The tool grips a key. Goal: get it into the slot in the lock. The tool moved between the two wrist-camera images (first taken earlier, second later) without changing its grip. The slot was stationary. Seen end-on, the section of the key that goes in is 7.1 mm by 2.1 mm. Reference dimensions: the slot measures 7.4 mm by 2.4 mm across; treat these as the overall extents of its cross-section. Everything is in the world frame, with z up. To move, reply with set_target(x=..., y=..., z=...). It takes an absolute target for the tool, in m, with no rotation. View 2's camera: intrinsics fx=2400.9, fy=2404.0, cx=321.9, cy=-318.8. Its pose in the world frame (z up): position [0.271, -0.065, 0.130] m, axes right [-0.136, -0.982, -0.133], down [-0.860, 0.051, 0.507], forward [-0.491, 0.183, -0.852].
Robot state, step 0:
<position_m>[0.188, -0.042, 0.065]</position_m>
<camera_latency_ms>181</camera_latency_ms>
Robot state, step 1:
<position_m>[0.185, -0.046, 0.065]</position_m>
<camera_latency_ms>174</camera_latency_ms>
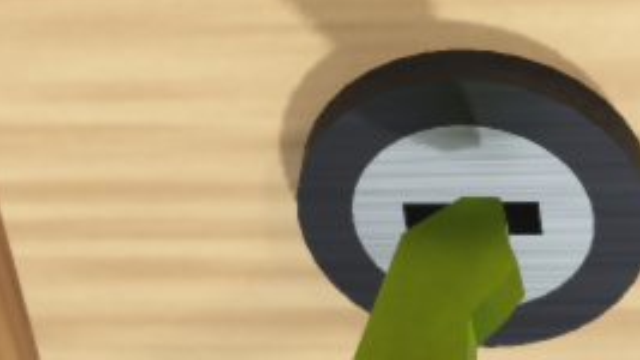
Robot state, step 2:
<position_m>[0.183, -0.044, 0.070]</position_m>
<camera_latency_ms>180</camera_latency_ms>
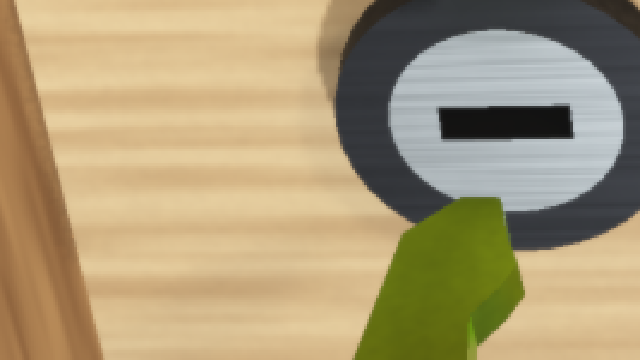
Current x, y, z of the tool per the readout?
[0.183, -0.044, 0.070]
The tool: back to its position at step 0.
set_target(x=0.188, y=-0.042, z=0.065)
